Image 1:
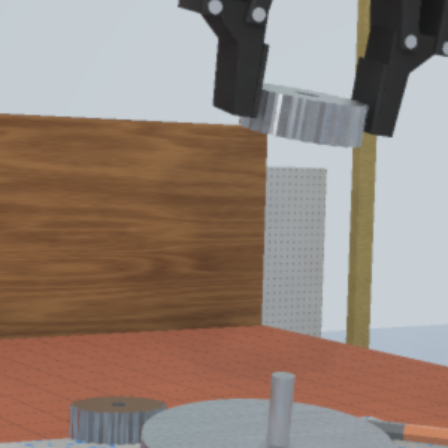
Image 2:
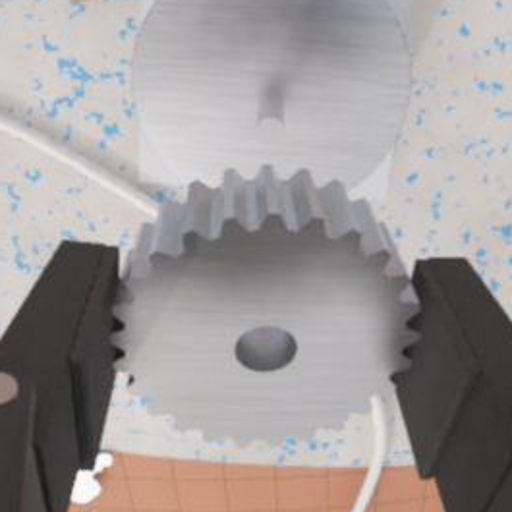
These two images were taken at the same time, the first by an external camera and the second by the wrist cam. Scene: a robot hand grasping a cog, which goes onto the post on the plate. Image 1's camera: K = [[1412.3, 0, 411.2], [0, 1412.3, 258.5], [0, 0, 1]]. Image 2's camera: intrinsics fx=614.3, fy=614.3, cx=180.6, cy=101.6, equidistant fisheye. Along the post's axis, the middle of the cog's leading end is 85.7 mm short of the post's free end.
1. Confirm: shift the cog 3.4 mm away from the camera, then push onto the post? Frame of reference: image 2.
Not yet. Swing the cog's tail end 5 deg left and 2 deg towards the camera, pivoting on its leading end. Then make that move, and slide it straight on.
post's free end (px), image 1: (283, 375)
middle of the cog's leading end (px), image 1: (300, 134)
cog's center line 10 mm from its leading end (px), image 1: (305, 106)
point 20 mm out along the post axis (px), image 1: (288, 320)
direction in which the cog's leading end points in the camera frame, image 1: [-0.19, 0.97, 0.18]
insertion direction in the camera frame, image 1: [-0.10, 0.98, 0.19]
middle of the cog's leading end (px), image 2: (261, 290)
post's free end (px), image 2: (270, 131)
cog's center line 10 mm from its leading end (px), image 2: (264, 330)
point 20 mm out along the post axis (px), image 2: (268, 156)
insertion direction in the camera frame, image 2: [0.15, -0.28, 0.95]
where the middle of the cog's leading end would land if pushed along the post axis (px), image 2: (270, 119)
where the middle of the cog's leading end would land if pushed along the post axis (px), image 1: (279, 372)
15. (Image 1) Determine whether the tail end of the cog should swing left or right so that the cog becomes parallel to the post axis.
left
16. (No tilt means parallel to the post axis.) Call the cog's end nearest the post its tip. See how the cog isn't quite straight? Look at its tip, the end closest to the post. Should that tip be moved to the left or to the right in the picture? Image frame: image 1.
Right
